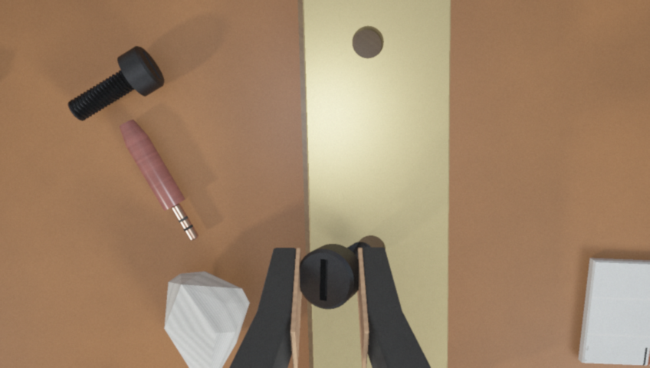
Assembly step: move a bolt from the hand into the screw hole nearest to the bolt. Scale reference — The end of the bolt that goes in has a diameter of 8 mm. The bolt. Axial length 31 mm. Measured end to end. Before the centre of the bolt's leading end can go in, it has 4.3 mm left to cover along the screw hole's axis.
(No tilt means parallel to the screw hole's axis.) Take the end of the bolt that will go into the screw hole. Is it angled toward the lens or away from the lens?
Away from the lens
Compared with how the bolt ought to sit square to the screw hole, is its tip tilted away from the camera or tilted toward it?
Away from the camera
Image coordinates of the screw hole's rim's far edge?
(374, 264)
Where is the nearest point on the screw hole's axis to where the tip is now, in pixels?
(371, 253)
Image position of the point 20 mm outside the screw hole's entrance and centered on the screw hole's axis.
(376, 269)
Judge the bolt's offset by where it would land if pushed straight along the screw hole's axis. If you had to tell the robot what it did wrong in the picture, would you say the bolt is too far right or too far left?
I'd say it's too far left.
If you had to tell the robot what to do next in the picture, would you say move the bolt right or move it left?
I'd say move it right.
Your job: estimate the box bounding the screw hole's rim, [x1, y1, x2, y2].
[355, 235, 385, 264]
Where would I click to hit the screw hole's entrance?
(370, 250)
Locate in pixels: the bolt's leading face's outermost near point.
(359, 241)
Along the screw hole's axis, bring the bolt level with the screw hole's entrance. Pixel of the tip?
(360, 250)
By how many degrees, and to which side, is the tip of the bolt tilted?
20° to the right
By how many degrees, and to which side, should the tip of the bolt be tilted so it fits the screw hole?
20° to the left
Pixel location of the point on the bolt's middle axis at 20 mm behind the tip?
(338, 269)
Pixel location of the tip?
(361, 254)
